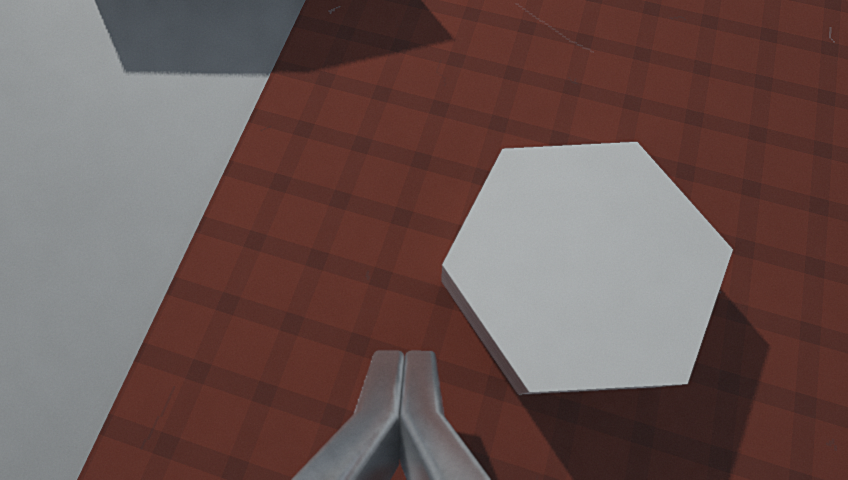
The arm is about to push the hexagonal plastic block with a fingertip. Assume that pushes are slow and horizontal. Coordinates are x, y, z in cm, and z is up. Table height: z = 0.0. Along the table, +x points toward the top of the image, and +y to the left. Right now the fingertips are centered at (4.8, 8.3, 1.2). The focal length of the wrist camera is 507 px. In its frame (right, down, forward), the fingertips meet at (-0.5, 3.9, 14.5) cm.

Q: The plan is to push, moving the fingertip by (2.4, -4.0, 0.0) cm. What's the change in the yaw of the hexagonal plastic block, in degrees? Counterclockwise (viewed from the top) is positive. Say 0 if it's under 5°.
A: 0
